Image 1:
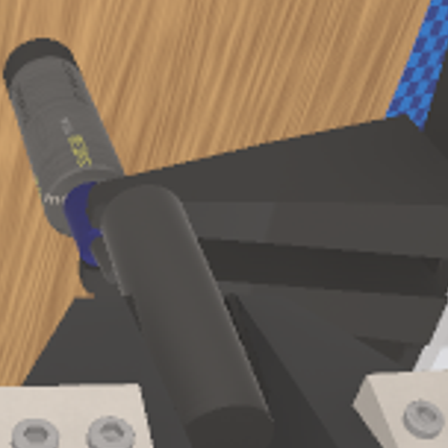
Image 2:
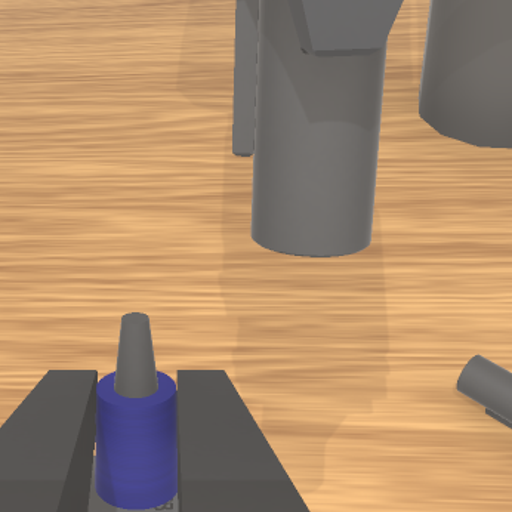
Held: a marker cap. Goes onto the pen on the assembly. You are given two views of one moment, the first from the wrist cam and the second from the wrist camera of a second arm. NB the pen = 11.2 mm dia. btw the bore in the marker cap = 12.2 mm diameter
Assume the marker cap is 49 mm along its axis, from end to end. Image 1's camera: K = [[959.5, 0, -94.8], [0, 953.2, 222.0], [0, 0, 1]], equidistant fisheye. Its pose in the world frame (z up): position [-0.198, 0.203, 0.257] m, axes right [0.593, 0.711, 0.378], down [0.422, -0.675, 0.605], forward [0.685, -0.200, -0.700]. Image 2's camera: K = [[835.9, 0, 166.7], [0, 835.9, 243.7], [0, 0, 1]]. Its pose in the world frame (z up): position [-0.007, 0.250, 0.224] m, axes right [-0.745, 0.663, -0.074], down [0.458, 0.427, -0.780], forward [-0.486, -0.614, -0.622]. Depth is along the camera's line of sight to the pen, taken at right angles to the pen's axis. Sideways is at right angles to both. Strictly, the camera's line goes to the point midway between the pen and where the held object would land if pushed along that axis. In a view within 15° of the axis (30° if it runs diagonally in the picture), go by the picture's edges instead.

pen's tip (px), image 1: [114, 276]
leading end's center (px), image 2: [310, 238]
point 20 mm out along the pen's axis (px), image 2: [133, 157]
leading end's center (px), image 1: [141, 218]
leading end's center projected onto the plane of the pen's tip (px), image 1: [127, 185]
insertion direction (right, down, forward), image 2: [0.00, 0.94, 0.33]
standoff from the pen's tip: 10.0 mm

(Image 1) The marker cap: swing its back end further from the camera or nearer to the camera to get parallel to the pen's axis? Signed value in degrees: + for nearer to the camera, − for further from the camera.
-1
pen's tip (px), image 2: [135, 317]
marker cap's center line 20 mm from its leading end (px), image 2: [319, 67]
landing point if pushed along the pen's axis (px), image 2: [305, 316]
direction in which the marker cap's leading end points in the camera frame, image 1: [-0.03, -0.59, 0.81]
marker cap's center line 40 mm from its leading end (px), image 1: [205, 391]

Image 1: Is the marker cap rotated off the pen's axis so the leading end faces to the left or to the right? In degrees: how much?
right, 1 degree

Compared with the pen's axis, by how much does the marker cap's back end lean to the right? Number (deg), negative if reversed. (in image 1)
-1

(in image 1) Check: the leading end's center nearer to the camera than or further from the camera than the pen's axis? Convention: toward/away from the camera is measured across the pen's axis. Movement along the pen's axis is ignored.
nearer

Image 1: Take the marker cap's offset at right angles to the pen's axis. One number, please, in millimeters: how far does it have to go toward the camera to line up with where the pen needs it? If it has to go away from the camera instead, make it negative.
-19.2 mm
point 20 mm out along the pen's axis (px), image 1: [140, 350]

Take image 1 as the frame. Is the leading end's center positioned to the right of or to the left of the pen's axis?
right

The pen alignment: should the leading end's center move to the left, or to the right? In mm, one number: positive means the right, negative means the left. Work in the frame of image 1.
-8.1
